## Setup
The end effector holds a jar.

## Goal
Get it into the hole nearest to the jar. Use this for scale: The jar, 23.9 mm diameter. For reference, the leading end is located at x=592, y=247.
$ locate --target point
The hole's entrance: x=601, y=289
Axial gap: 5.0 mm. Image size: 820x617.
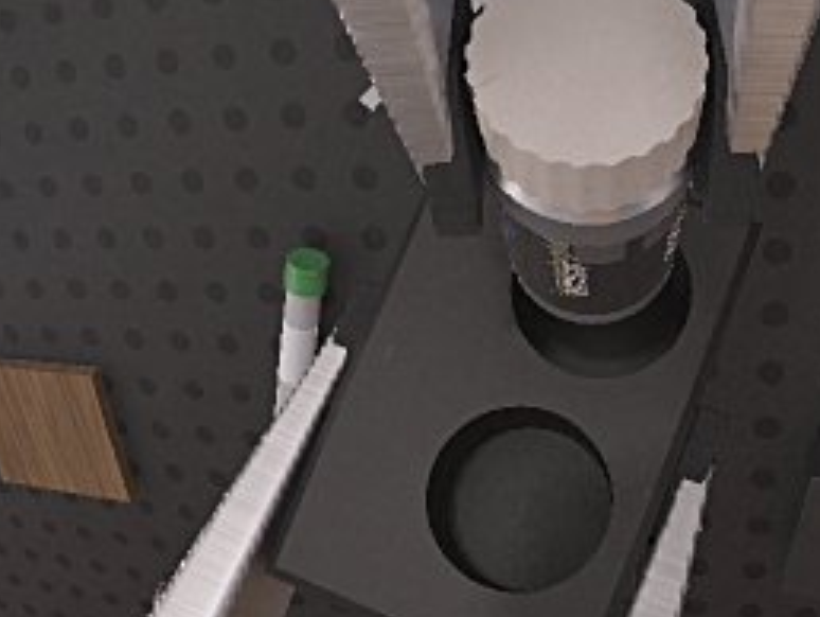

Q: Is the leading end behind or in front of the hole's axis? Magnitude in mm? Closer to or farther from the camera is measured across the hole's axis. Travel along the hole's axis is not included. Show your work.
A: Leading end at x=592, y=247, hole at x=601, y=289
Gap along the axis ≈ 5.0 mm
Pushed straight in, it lands at x=592, y=257
Its miss has a component of 31.9 px away from the viewer
Scale that way ≈ 6.38 px/mm
Offset = 31.9 / 6.38 = 5.0 mm
Answer: 5.0 mm behind

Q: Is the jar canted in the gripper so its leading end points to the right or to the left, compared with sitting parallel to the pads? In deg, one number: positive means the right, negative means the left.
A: 0

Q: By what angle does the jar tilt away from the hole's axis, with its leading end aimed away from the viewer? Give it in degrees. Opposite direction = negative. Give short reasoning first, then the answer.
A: Leading end at x=592, y=247
50 mm back along its center line: x=588, y=95
If it were straight, that would be at x=585, y=92
The difference has a component of 3.3 px toward the viewer
At about 8.81 px/mm, that's 3.3 / 8.81 = 0.4 mm
Its back end leans asin(0.4 / 50) = 0° that way
Answer: 0

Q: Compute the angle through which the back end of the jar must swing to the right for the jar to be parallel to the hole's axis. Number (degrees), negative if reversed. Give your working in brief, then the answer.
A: Leading end at x=592, y=247
50 mm back along its center line: x=588, y=95
If it were straight, that would be at x=585, y=92
The difference has a component of 3.2 px to the right
At about 9.98 px/mm, that's 3.2 / 9.98 = 0.3 mm
Its back end leans asin(0.3 / 50) = 0° that way
Answer: 0
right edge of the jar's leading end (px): x=660, y=246
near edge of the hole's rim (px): x=603, y=378
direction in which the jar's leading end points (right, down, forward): [0.09, 0.17, 0.98]
